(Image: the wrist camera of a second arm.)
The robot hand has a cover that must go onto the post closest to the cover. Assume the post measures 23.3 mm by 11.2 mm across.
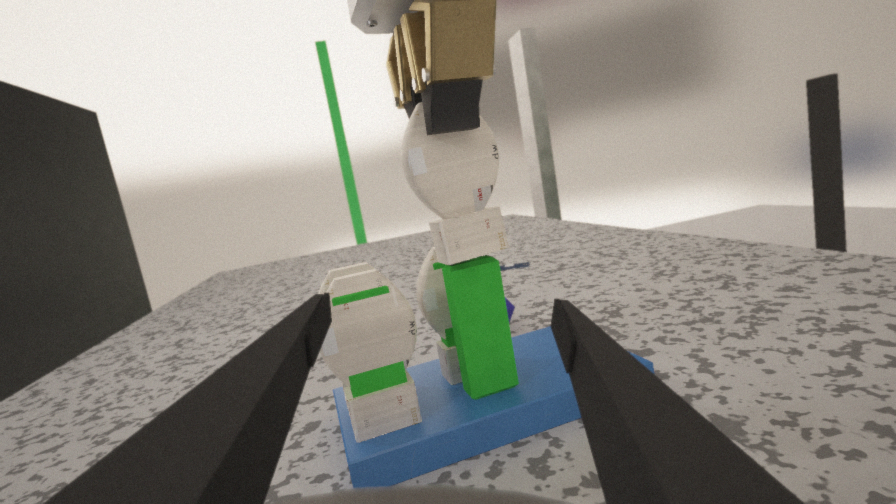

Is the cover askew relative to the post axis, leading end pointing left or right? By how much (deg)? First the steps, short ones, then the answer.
Leading end at [473, 255]
50 mm back along its center line: [446, 142]
If it were straight, that would be at [453, 140]
The difference has a component of 7.1 px left
At about 2.36 px/mm, that's 7.1 / 2.36 = 3.0 mm
Its tail end leans asin(3.0 / 50) = 3° that way, so its leading end points right
Answer: Right, 3 degrees
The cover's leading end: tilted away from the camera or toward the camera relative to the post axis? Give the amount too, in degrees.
Toward, 1 degree
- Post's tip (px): [469, 260]
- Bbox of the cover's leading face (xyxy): [437, 246, 510, 265]
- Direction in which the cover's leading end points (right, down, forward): [0.23, 0.96, 0.13]
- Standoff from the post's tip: 2.4 mm
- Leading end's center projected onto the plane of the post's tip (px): [474, 260]
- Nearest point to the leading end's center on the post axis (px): [468, 255]
